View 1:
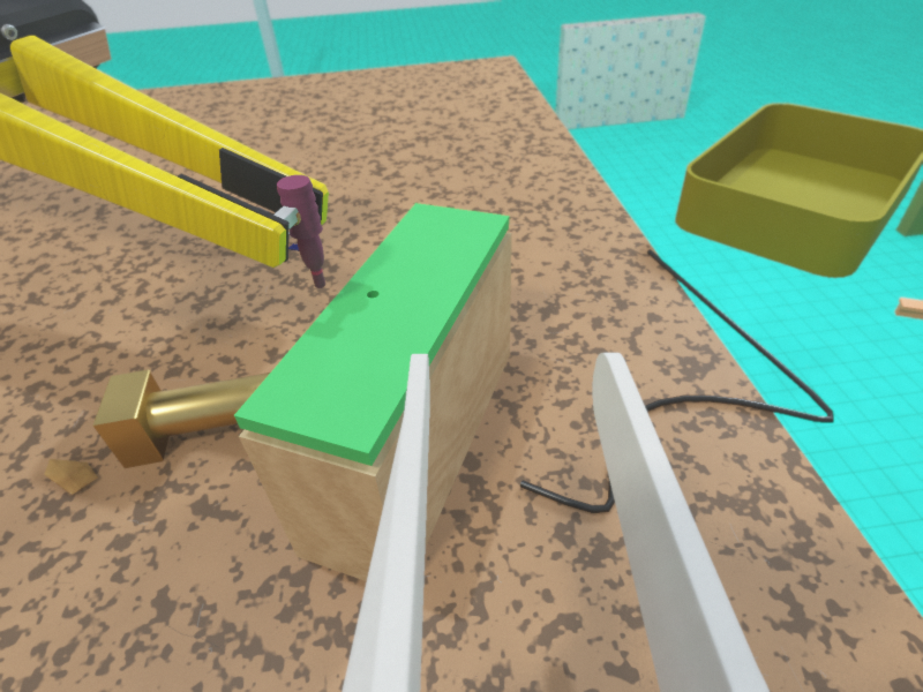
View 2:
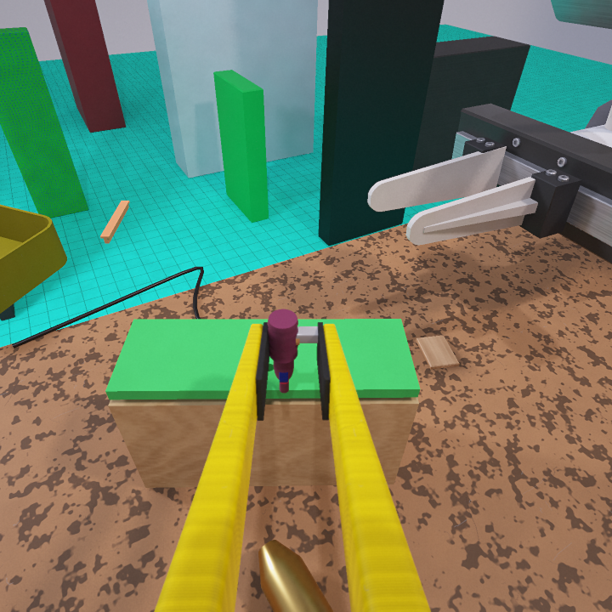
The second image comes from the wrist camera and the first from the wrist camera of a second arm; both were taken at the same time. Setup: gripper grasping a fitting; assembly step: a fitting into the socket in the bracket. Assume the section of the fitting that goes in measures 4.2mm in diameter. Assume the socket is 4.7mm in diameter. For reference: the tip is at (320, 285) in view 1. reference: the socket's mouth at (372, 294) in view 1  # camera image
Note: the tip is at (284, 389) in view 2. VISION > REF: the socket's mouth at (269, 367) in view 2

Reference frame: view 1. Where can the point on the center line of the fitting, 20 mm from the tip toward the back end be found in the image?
(308, 238)
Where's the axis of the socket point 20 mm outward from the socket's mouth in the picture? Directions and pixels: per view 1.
(364, 249)
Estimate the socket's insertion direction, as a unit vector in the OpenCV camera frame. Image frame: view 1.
[0.05, 0.74, 0.67]
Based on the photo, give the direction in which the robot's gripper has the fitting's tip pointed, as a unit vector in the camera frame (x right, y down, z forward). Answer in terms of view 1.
[0.05, 0.74, 0.67]
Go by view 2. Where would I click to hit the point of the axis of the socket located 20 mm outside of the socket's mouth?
(267, 337)
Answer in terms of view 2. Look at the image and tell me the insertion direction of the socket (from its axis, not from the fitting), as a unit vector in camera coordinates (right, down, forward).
[-0.02, 0.75, 0.66]
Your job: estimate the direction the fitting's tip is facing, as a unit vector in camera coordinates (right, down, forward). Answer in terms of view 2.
[-0.02, 0.75, 0.66]
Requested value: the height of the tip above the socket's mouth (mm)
6
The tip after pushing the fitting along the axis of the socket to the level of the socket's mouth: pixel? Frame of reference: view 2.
(284, 397)
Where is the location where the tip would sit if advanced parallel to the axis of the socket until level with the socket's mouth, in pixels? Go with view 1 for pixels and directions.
(323, 297)
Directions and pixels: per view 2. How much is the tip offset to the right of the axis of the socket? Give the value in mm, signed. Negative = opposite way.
6
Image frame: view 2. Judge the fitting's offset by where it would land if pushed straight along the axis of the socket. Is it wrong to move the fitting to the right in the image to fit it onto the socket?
Yes
